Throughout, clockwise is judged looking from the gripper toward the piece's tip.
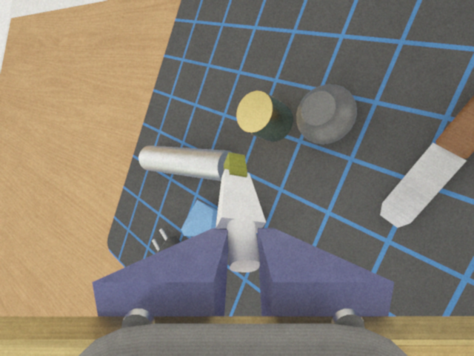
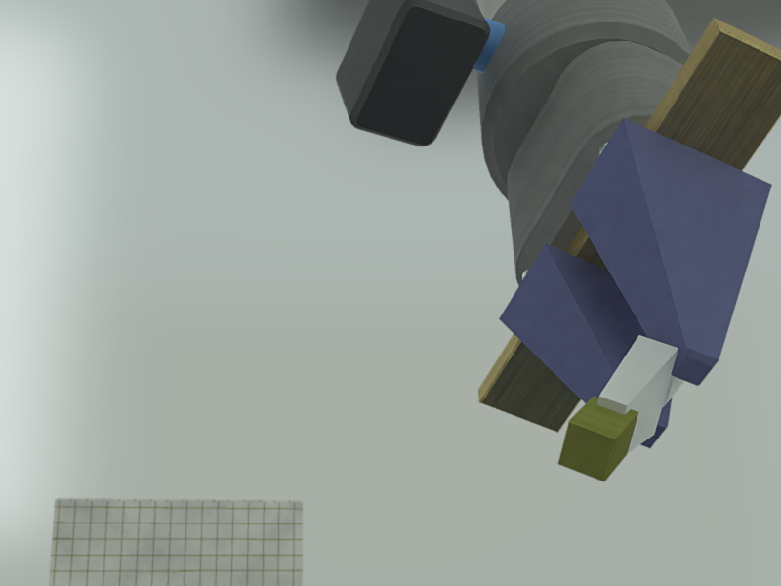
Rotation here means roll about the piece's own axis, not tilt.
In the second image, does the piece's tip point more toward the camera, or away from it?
toward

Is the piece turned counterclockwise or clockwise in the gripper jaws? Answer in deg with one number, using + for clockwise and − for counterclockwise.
19
